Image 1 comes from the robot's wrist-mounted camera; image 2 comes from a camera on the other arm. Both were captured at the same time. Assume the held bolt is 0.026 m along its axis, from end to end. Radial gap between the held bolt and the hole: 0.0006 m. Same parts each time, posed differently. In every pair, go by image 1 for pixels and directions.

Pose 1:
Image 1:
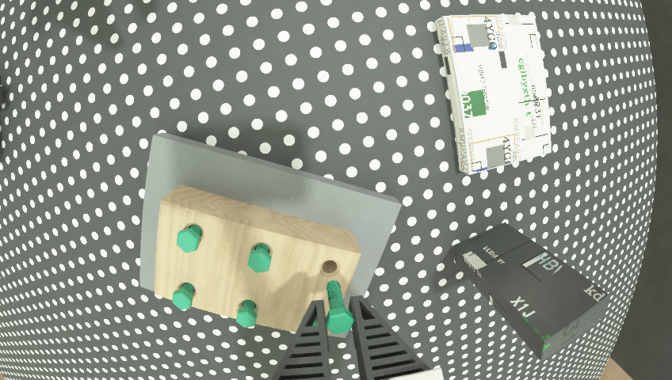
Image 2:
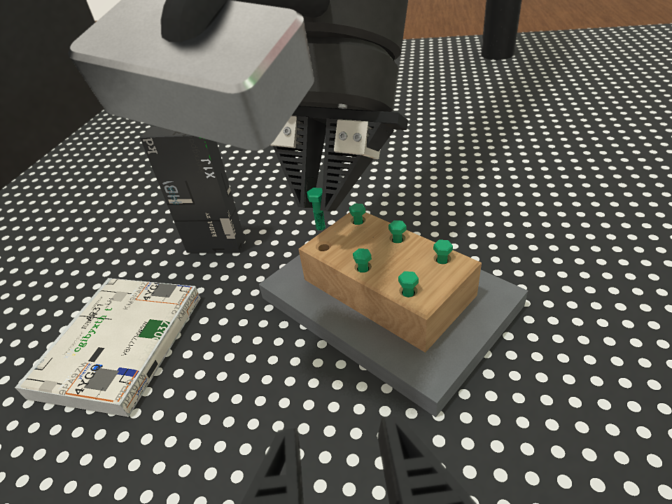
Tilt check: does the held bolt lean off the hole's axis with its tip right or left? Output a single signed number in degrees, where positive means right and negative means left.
0

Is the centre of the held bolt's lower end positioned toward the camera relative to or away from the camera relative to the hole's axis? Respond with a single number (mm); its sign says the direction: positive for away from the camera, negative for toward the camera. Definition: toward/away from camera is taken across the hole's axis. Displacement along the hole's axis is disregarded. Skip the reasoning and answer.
+0.1

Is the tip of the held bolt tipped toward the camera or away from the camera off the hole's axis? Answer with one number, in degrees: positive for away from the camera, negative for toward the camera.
0
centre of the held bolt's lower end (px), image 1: [333, 285]
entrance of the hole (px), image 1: [329, 268]
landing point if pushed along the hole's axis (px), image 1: [329, 268]
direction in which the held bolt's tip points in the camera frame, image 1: [-0.11, -0.28, 0.95]

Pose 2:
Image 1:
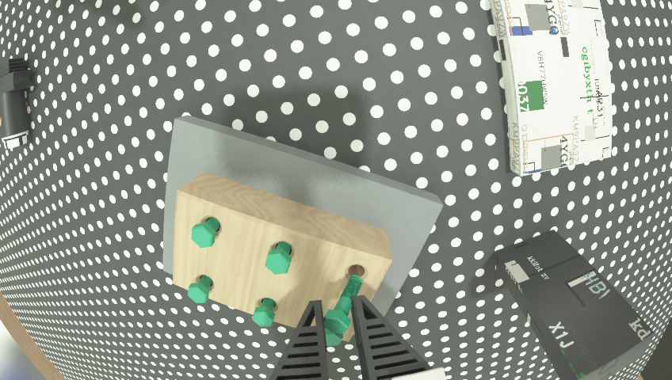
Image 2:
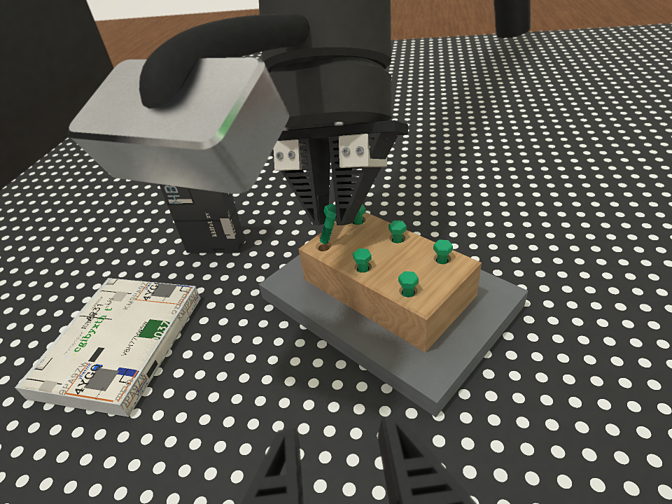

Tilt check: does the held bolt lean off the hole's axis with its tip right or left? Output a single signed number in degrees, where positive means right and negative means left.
+18

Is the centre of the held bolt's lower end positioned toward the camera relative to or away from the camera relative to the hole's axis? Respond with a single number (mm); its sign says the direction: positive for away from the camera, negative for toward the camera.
+1.6

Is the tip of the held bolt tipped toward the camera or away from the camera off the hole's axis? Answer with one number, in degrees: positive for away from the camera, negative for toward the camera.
-7
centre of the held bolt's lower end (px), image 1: [356, 280]
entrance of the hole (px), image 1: [356, 273]
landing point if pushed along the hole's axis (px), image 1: [356, 276]
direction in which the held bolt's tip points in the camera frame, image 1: [0.36, -0.45, 0.82]

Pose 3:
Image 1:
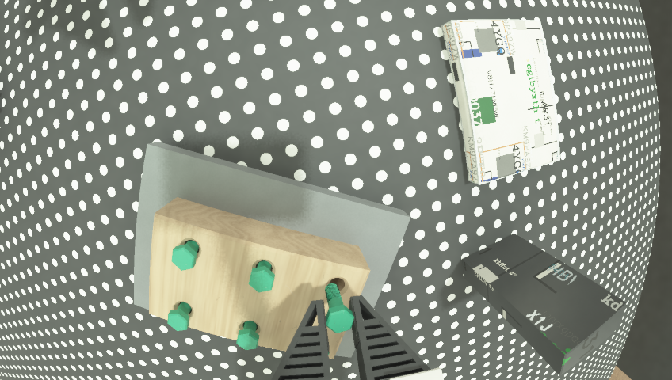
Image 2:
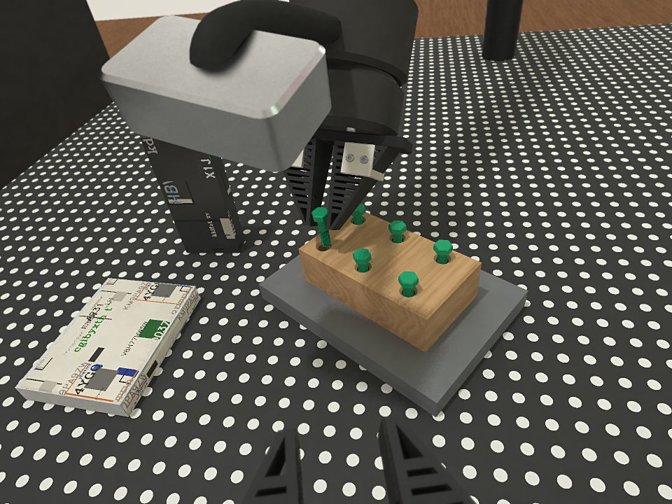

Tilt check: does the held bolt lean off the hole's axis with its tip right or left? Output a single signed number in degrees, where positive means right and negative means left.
-1

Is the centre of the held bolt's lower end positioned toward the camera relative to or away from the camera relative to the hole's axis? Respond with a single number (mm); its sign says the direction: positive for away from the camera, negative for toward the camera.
-0.8

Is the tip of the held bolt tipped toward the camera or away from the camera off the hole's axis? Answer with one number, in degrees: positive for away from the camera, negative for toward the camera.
+3
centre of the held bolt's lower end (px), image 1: [331, 289]
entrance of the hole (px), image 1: [337, 286]
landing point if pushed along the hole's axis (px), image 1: [331, 286]
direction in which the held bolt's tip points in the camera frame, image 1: [-0.13, -0.17, 0.98]
